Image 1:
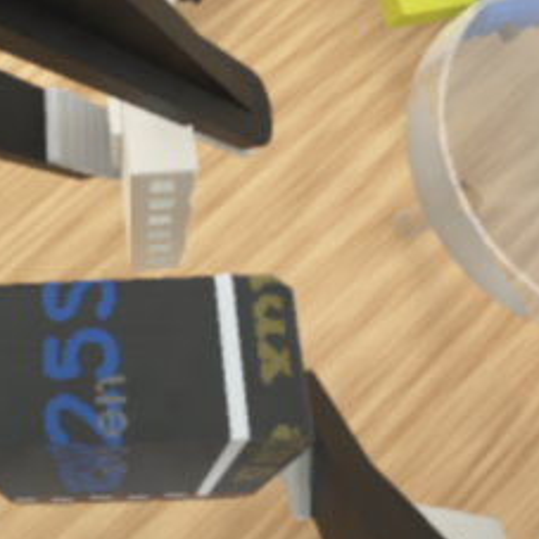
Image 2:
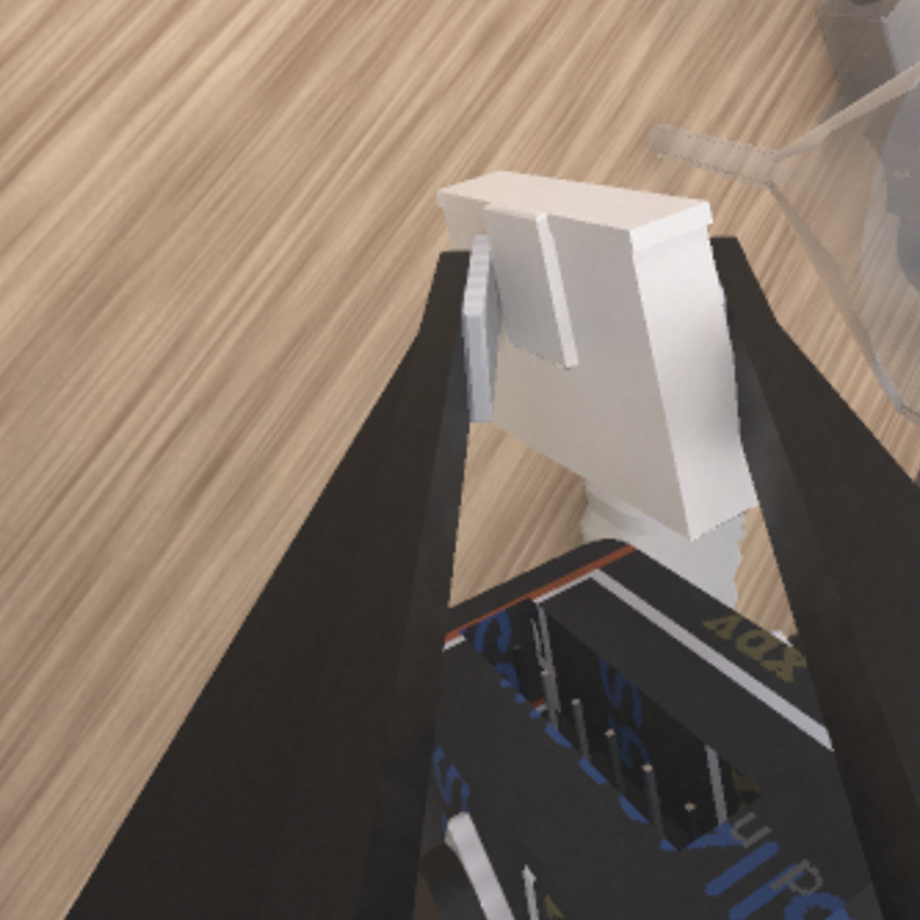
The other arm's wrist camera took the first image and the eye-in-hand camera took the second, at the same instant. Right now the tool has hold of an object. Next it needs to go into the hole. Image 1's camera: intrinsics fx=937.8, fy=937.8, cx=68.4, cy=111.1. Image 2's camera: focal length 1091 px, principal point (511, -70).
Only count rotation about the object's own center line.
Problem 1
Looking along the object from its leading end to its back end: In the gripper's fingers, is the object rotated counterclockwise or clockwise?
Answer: clockwise
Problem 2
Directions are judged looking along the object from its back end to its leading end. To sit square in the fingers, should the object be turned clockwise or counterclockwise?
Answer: clockwise
